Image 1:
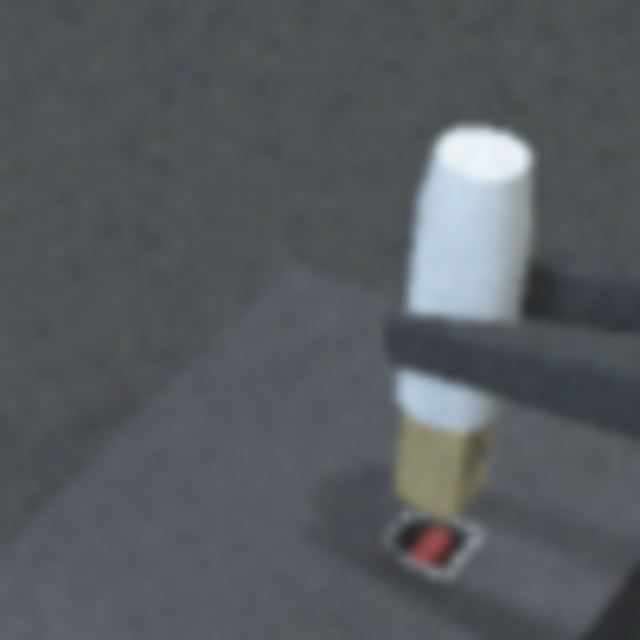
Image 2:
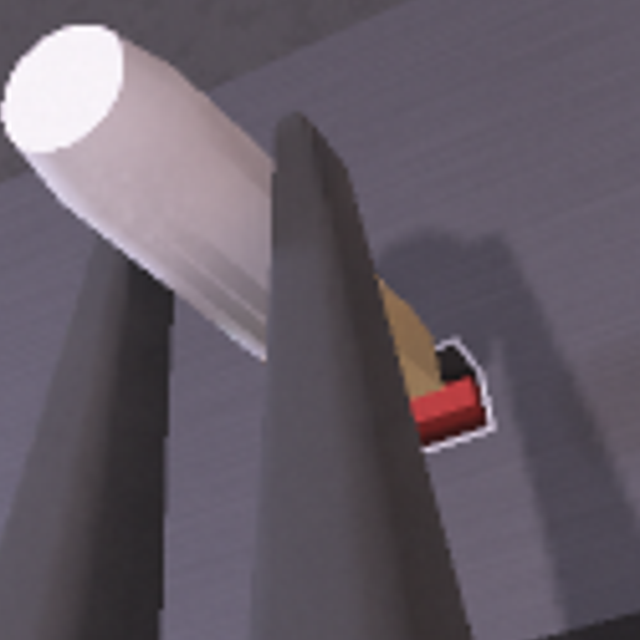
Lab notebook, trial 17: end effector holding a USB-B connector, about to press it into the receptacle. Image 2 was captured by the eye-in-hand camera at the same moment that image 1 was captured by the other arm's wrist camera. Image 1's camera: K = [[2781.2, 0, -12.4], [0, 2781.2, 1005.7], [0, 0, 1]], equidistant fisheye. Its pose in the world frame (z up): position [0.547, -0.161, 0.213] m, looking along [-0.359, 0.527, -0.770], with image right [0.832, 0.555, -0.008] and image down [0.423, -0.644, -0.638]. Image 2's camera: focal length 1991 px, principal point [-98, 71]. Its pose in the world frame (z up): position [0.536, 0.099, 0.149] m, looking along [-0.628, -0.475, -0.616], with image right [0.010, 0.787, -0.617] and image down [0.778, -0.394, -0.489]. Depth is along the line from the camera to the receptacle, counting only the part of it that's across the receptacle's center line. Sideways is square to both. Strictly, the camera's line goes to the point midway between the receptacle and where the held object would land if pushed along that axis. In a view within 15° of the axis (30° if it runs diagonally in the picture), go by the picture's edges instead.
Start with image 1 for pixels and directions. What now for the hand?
It's lined up and straight, so push it straight in.
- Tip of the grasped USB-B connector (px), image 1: [437, 490]
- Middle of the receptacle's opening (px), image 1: [430, 541]
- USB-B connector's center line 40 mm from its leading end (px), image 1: [481, 171]
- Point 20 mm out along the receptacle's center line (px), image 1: [450, 392]
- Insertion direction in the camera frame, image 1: [0.01, 0.64, 0.77]
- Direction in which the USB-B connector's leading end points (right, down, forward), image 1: [0.00, 0.64, 0.77]
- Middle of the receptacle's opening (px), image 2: [428, 399]
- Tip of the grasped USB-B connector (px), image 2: [384, 363]
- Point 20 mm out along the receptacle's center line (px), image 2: [296, 288]
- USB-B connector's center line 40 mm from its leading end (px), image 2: [79, 102]
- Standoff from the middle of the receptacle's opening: 0.0070 m
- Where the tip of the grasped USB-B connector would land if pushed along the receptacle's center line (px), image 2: [428, 400]
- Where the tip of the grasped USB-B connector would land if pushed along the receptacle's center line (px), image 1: [431, 541]
